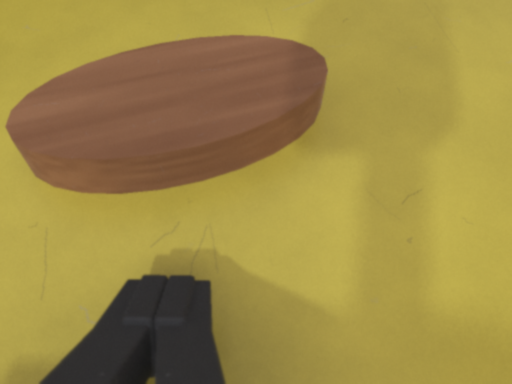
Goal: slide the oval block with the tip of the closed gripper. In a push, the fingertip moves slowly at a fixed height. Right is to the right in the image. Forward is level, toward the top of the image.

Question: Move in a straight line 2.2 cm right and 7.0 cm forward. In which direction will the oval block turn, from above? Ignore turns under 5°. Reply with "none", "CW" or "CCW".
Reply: CCW
